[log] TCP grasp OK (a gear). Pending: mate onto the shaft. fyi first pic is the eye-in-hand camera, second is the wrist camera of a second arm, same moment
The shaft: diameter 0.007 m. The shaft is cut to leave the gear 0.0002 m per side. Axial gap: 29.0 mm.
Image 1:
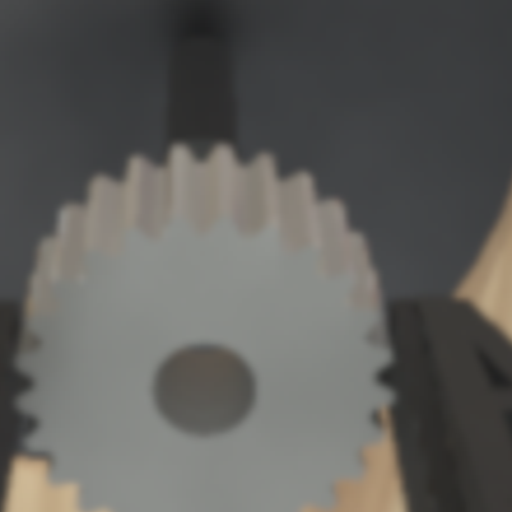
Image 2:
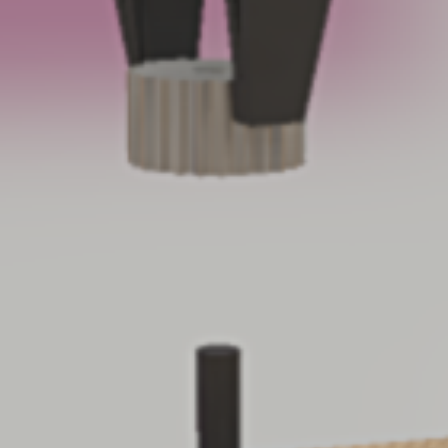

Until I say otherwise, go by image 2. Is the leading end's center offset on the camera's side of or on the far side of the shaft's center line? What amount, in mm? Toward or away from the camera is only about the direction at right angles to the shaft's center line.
far side, 0.2 mm
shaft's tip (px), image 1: [201, 175]
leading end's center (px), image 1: [204, 307]
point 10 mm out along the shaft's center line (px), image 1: [201, 216]
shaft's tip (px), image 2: [218, 349]
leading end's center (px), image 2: [216, 161]
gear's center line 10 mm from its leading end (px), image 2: [216, 94]
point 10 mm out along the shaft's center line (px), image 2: [218, 285]
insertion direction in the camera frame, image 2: [0.00, 0.96, 0.30]
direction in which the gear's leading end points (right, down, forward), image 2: [0.00, 0.96, 0.29]
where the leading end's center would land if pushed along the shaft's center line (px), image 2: [217, 349]
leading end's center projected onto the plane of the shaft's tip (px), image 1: [203, 174]
